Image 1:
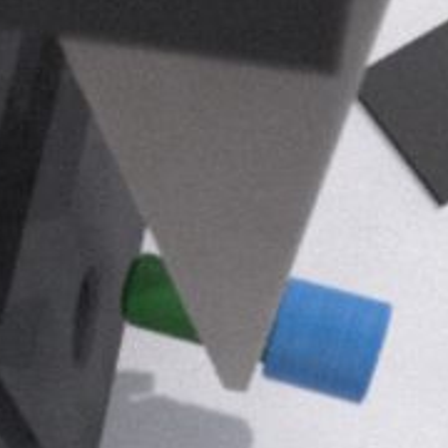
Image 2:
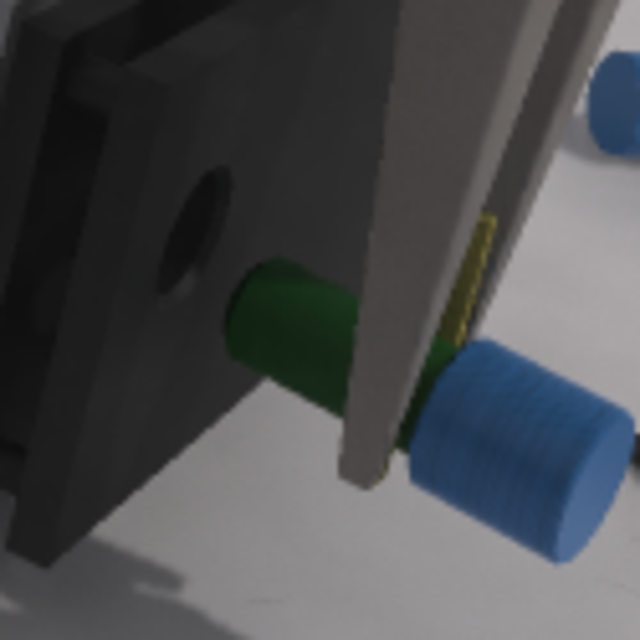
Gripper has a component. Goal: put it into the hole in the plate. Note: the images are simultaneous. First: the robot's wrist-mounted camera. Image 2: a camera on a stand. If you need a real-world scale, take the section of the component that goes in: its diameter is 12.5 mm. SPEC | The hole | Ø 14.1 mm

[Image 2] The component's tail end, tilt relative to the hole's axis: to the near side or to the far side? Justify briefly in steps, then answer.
If it were straight, the component would be seen about 74° from end-on
It's seen about 68° from end-on
Its tail end leans 74 - 68 = 6° to the near side, so its tip points to the far side
Answer: near side
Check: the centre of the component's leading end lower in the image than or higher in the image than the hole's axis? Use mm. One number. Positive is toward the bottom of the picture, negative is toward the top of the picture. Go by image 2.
3.9
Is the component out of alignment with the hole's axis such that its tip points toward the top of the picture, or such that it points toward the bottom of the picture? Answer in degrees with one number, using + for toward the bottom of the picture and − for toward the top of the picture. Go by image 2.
-3
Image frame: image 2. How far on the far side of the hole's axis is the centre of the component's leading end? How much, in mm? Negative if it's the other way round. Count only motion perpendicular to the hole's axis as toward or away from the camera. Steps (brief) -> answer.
Image 2: tip at [246, 301], hole at [194, 237]
Image 1: tip at [129, 286], hole at [86, 320]
Let g be the gap along the axis, d the offset away from image 2's camera, and s the offset downward in image 2
s ≈ 3.9 mm
In image 2 it looks 8.0 mm out along the axis: 0.95 g + 0.3 d = 8.0
In image 1 it looks -6.6 mm across the axis (down is positive): -0.62 d + 0.78 s = -6.6
Solving: g = 3.5 mm, d = 15.6 mm
Answer: 15.6
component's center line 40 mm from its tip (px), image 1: [357, 350]
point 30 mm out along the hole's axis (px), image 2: [453, 354]
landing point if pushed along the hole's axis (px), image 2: [219, 288]
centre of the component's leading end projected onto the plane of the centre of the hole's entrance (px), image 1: [109, 283]
